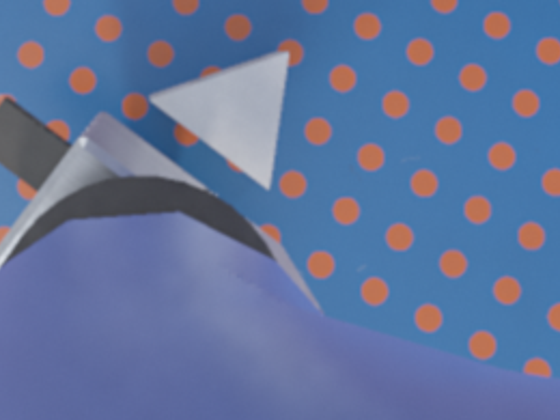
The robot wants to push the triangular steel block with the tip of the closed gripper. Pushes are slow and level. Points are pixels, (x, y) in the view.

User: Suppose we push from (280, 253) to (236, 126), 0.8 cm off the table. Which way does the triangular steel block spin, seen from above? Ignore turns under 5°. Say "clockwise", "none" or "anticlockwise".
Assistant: anticlockwise
